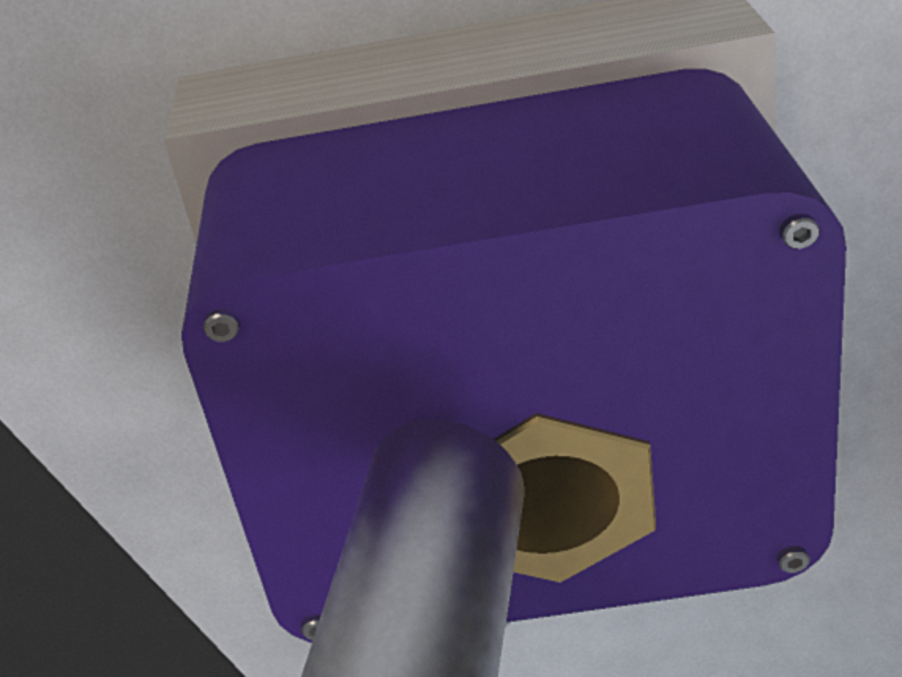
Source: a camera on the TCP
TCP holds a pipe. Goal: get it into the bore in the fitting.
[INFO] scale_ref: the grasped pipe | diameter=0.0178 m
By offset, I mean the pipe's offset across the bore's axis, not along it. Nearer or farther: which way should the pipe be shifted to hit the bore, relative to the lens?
Farther
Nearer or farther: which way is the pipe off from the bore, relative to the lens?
Nearer
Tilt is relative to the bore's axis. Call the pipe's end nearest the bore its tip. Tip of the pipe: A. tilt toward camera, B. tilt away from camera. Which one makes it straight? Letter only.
A
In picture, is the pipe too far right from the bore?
No
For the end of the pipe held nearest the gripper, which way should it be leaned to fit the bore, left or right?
right
